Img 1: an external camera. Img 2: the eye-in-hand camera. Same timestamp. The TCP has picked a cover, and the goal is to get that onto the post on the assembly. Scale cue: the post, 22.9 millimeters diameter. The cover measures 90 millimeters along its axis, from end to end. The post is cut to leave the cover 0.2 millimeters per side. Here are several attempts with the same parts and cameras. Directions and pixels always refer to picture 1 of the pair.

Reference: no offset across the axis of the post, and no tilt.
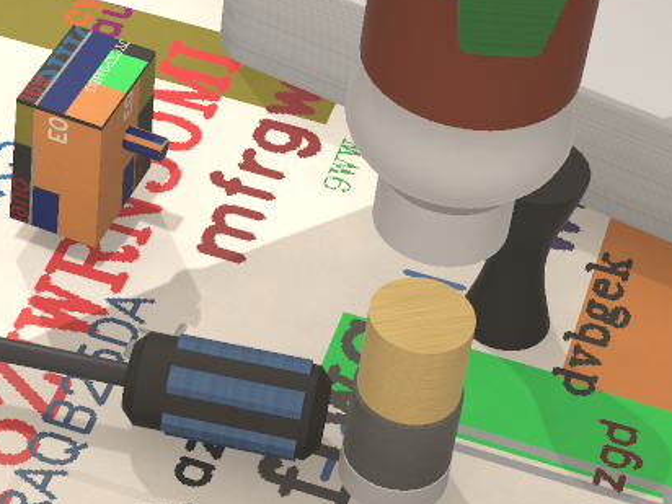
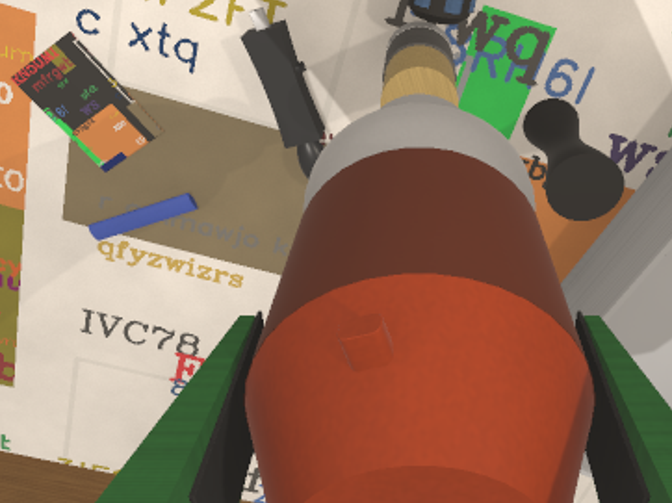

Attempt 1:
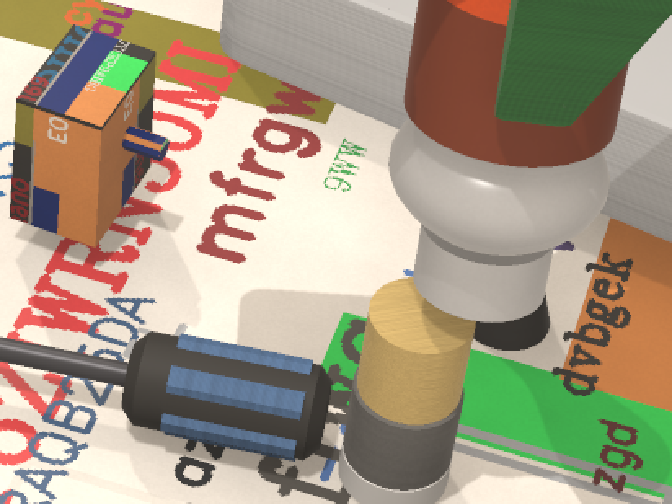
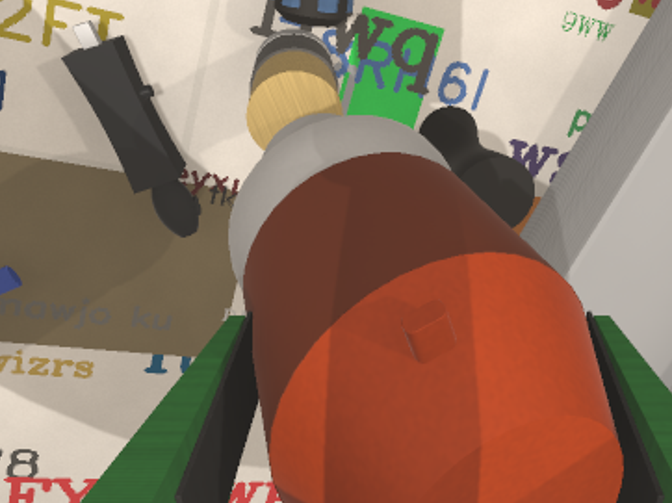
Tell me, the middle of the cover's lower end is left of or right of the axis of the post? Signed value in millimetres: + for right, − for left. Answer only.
10.4
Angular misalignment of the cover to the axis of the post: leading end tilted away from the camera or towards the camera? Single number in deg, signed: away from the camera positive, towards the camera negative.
-9
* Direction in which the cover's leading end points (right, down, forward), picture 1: [-0.07, 0.84, 0.53]

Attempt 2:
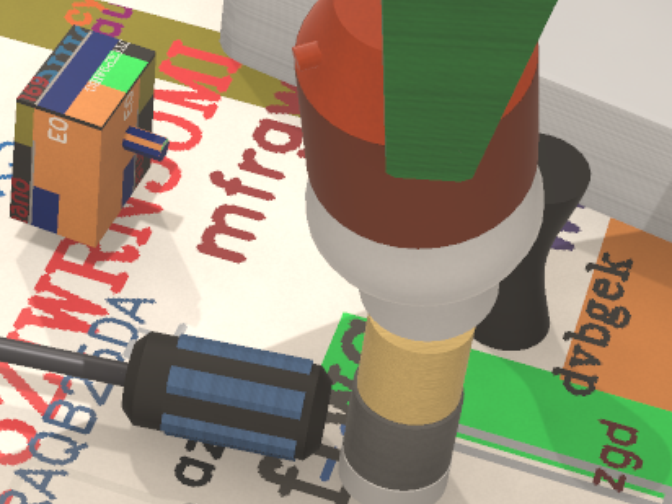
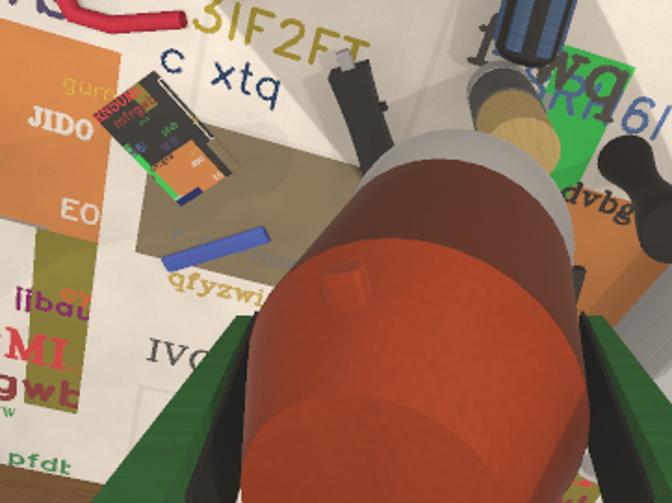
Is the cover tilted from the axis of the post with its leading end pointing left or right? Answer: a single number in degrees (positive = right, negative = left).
8
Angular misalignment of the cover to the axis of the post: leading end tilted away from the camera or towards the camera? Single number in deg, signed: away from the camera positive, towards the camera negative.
13
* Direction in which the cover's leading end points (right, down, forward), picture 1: [0.13, 0.60, 0.79]

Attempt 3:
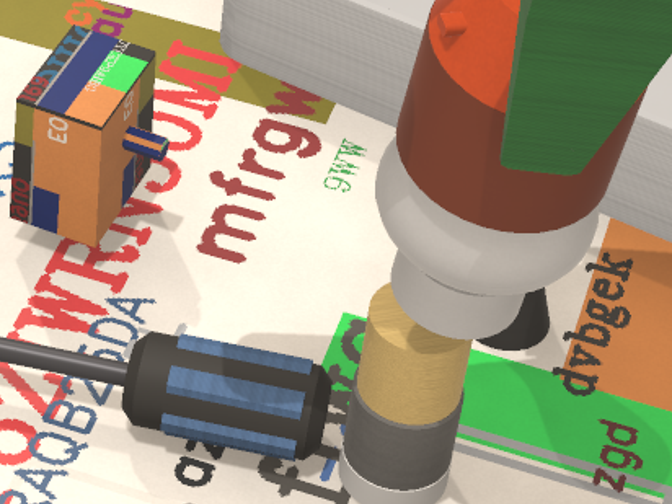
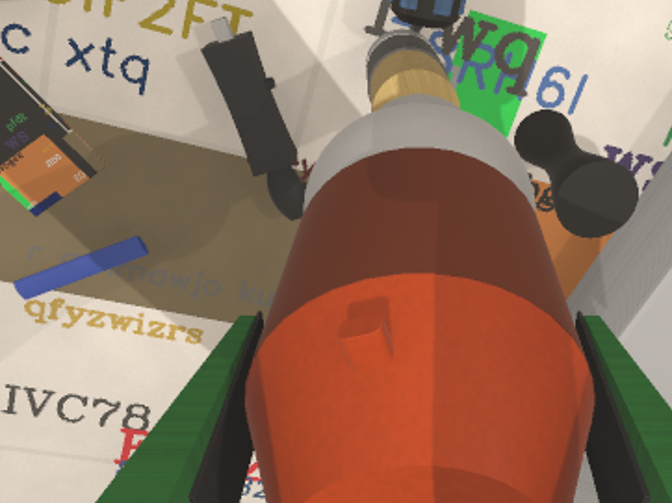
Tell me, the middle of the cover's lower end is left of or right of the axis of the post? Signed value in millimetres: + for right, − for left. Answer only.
5.8
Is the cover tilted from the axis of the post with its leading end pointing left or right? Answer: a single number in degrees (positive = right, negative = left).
-5
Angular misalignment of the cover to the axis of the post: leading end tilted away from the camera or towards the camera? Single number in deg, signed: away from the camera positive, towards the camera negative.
5
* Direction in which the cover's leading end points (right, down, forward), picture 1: [-0.12, 0.67, 0.74]
